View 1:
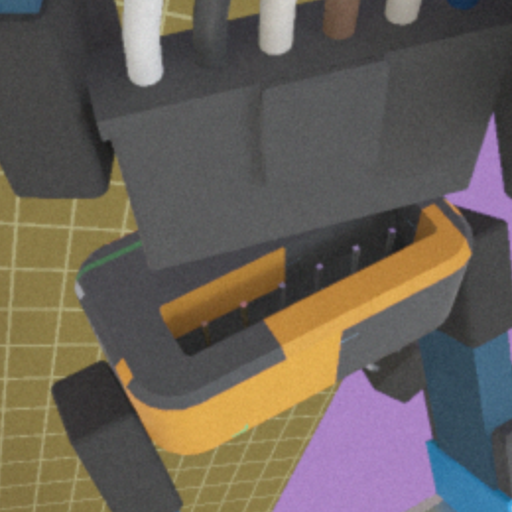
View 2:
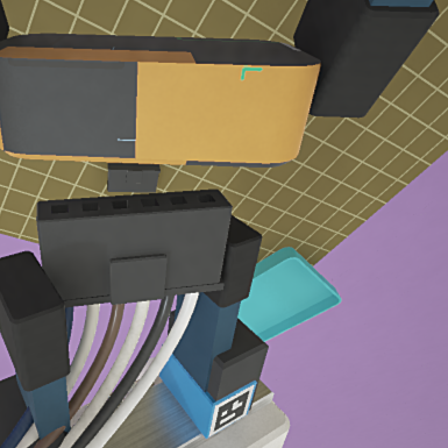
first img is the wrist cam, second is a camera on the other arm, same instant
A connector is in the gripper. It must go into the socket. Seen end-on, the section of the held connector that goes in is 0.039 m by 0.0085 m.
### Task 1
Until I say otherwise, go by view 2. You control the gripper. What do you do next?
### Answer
Turn the connector 13° anticlockwise, as seen from its back end. Then push it straight in.
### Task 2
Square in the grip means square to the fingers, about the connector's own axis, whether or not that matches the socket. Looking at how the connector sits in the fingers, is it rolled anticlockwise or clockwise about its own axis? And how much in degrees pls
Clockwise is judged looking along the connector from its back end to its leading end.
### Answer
19° anticlockwise
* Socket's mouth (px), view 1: (301, 269)
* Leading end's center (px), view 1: (302, 204)
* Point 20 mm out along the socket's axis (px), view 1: (304, 155)
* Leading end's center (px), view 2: (135, 203)
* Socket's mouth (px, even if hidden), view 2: (136, 144)
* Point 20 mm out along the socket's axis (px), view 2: (134, 234)
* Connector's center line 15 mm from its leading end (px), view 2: (133, 263)
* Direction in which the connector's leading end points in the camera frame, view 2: [0.02, -0.85, -0.53]
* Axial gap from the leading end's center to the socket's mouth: 12.5 mm
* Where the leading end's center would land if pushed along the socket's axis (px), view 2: (136, 144)
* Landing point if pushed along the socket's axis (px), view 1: (301, 269)
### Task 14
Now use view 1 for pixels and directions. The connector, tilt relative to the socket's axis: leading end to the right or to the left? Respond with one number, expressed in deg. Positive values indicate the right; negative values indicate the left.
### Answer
0
